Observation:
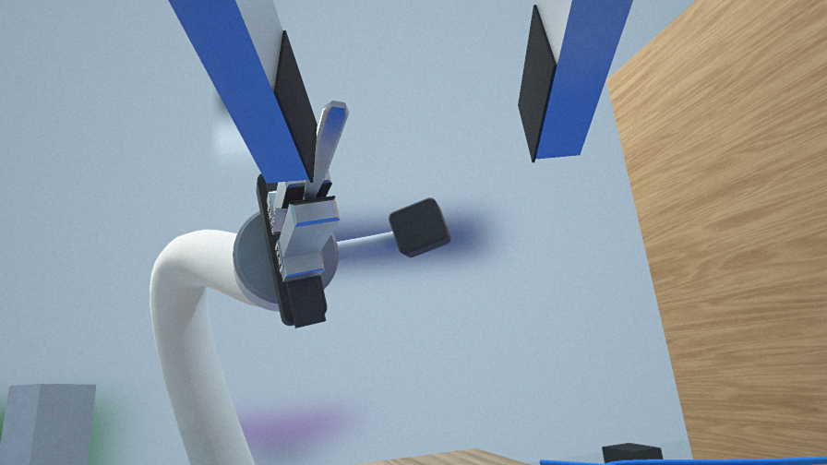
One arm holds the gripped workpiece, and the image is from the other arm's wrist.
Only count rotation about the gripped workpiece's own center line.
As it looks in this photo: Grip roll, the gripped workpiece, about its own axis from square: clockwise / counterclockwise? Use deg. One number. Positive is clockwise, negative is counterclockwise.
15
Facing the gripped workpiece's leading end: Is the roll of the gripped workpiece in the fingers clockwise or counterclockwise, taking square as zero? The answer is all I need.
clockwise
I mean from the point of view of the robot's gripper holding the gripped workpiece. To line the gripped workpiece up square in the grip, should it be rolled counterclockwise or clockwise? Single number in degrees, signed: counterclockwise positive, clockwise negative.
-15
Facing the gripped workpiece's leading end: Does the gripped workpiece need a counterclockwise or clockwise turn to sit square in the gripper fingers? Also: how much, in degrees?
15 degrees counterclockwise
